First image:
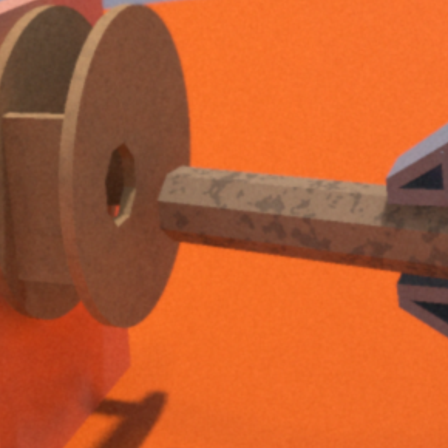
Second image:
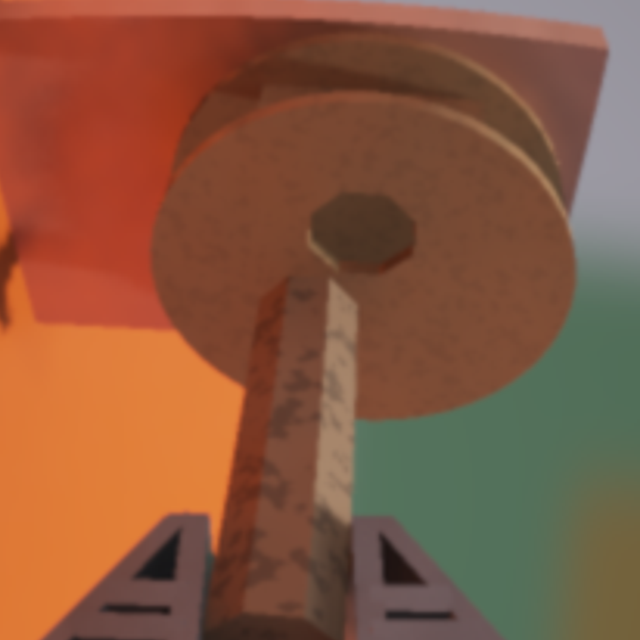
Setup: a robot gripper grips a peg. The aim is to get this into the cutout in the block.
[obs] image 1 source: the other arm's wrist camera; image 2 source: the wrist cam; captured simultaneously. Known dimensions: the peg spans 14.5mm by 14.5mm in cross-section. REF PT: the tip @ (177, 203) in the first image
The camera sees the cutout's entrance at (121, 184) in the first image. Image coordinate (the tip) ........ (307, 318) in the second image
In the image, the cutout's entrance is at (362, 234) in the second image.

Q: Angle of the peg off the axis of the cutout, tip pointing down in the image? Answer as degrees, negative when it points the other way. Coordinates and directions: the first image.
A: -3
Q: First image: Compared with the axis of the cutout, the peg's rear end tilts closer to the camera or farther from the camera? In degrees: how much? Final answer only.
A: 12° closer
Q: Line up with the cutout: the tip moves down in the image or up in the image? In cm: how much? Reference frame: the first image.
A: 0.33 cm up
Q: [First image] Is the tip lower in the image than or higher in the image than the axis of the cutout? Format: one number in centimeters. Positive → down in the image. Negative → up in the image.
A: 0.33
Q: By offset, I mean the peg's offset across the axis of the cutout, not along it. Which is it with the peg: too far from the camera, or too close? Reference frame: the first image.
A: Too far from the camera, 12.6 mm.
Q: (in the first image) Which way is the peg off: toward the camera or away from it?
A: Away from the camera, 12.6 mm.
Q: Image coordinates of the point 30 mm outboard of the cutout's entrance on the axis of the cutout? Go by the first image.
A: (268, 191)
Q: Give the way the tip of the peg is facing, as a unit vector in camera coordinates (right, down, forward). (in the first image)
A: [-0.80, -0.09, 0.59]
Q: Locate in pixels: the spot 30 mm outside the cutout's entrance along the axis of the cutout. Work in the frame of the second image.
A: (353, 386)
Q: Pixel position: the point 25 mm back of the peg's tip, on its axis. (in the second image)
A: (297, 422)
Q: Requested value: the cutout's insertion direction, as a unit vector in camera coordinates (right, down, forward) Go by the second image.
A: [0.16, -0.82, 0.54]
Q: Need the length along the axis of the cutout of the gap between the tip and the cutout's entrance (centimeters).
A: 0.77
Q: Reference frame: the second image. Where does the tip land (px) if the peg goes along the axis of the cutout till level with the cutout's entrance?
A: (311, 283)
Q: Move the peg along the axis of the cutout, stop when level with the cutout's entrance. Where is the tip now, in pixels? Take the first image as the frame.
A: (142, 201)
